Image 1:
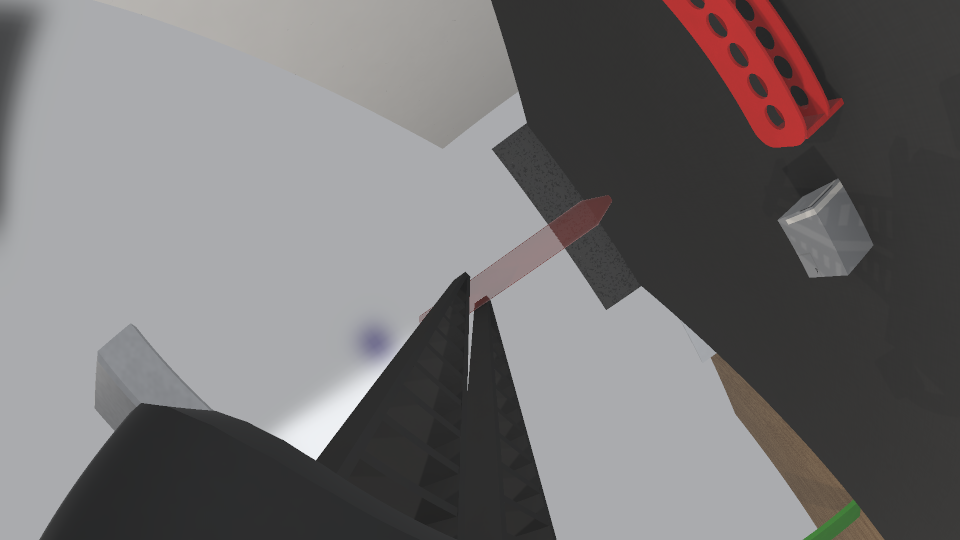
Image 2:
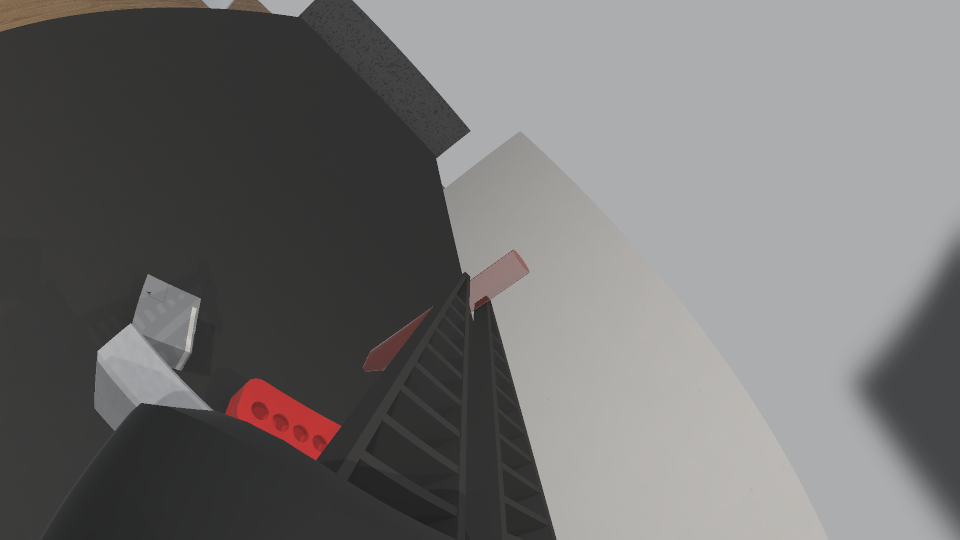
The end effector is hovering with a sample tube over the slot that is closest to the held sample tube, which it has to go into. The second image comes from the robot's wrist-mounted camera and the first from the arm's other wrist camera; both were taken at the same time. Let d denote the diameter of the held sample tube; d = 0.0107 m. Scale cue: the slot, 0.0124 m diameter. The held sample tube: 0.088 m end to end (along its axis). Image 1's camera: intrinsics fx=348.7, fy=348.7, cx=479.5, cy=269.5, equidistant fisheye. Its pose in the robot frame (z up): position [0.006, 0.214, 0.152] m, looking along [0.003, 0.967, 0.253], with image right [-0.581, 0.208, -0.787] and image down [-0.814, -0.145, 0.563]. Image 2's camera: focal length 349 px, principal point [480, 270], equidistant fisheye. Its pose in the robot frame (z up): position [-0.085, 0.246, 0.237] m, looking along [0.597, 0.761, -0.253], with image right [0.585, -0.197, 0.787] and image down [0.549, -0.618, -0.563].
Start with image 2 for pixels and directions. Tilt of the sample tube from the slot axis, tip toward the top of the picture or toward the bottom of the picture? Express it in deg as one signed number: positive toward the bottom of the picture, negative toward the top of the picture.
0
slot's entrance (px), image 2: [280, 422]
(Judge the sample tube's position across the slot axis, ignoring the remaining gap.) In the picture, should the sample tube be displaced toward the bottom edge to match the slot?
No
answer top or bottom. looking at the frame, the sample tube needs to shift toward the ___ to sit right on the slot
top
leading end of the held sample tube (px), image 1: [610, 198]
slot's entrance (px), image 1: [757, 86]
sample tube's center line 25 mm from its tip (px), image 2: [401, 344]
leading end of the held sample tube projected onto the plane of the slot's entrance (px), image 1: [762, 86]
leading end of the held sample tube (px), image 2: [364, 368]
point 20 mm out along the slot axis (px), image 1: [730, 105]
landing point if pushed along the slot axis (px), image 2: [278, 426]
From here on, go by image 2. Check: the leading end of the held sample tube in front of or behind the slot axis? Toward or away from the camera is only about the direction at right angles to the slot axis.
in front
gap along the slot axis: 89.9 mm
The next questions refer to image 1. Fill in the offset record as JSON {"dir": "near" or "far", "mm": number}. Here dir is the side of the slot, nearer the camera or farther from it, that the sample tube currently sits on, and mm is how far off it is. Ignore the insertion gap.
{"dir": "near", "mm": 3.5}
